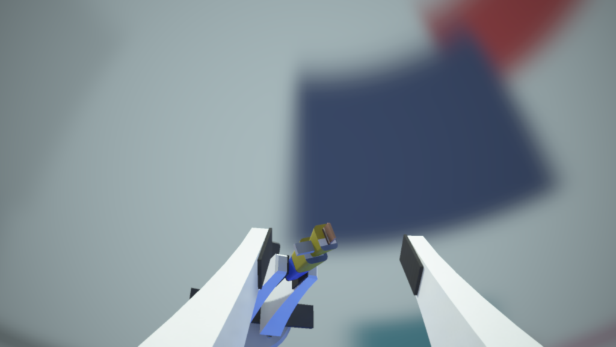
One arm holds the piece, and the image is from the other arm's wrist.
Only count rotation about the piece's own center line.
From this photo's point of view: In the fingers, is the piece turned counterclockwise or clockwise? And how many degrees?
counterclockwise, 21°

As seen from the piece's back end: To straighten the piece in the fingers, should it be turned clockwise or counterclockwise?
counterclockwise

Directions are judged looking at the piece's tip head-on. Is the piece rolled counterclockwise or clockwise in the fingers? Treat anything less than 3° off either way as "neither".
counterclockwise

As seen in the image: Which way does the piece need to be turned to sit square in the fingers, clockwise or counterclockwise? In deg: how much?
clockwise, 21°
